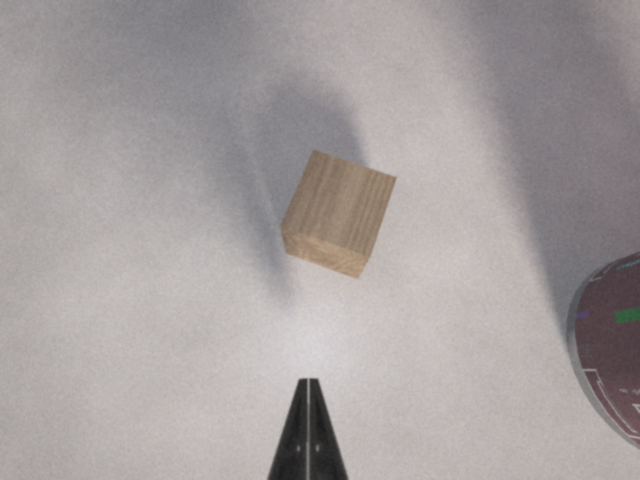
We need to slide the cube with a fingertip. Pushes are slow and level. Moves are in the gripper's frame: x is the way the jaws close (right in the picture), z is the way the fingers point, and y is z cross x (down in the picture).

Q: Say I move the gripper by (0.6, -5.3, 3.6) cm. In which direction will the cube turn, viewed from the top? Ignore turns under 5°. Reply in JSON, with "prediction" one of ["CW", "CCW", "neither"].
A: {"prediction": "CW"}
